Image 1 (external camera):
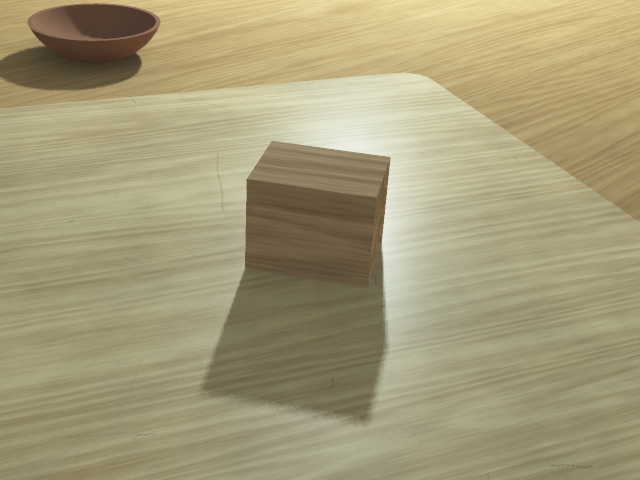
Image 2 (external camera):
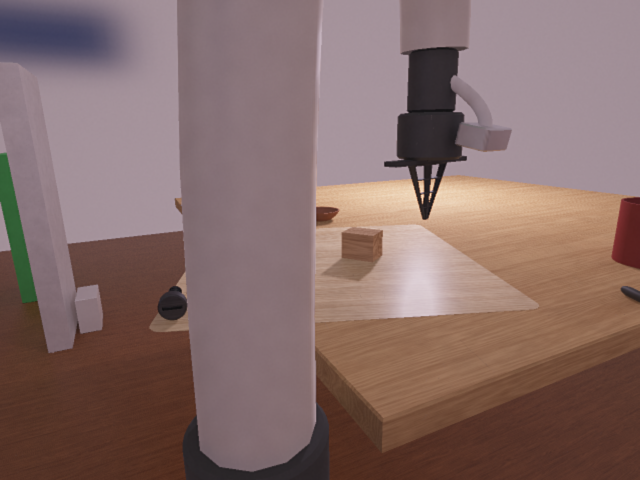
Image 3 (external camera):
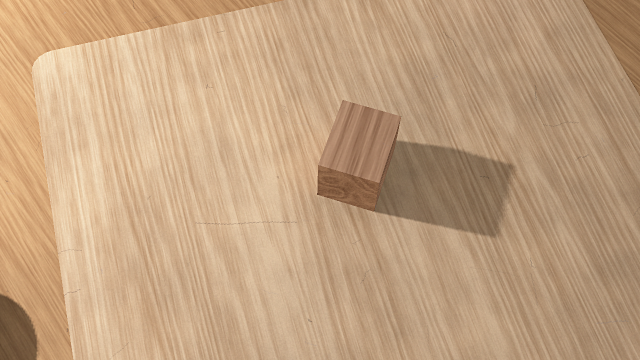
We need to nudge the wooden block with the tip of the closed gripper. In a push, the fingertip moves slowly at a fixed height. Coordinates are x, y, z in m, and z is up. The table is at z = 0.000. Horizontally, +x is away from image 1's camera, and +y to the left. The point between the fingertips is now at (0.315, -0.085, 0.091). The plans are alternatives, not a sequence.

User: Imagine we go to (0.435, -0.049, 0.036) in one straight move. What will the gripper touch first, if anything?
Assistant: Nothing

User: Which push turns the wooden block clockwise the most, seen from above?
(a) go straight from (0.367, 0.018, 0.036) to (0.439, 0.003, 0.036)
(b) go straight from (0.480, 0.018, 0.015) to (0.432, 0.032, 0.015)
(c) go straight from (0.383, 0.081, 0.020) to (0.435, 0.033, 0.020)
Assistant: (c)

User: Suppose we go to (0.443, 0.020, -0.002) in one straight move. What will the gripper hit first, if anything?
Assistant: The wooden block

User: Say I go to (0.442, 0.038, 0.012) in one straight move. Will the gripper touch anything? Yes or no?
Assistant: Yes

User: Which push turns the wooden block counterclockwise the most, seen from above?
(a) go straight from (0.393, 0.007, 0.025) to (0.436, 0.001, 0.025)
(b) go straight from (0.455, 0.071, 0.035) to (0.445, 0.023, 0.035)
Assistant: (a)

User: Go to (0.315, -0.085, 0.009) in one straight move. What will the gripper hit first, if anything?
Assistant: Nothing

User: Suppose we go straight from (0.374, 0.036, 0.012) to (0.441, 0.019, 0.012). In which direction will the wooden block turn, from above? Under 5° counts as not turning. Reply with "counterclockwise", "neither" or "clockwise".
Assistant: clockwise

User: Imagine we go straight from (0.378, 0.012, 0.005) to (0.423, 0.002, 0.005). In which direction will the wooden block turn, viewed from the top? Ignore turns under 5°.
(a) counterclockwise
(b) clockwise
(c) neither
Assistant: a

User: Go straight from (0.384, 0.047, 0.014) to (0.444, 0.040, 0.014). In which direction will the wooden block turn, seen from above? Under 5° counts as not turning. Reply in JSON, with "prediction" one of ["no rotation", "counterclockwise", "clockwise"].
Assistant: {"prediction": "clockwise"}

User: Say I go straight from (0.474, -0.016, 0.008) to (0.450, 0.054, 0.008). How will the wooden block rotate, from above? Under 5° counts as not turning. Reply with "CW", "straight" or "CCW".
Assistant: CCW
